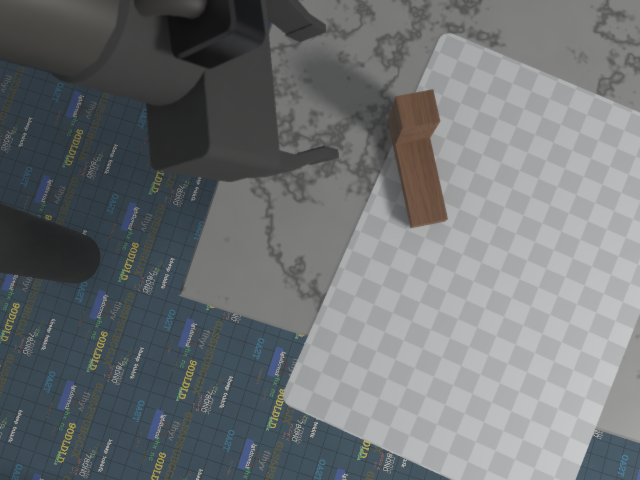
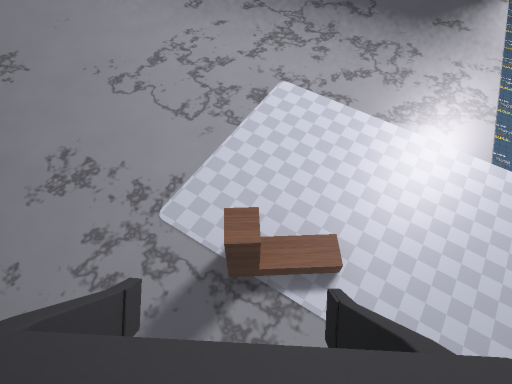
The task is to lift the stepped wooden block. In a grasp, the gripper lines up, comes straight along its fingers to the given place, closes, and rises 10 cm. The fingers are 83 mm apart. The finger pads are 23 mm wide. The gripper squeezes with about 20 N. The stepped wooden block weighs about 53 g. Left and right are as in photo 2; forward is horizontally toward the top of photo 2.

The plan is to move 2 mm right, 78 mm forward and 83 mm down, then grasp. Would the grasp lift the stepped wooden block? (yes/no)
yes

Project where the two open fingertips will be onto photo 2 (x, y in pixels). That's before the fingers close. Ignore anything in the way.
[191, 234] and [296, 239]

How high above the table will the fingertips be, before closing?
50 mm

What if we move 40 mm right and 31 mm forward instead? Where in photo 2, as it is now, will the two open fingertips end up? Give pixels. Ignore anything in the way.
[233, 241] and [398, 249]

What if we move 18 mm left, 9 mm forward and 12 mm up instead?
[96, 274] and [287, 285]

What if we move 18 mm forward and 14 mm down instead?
[155, 275] and [317, 284]
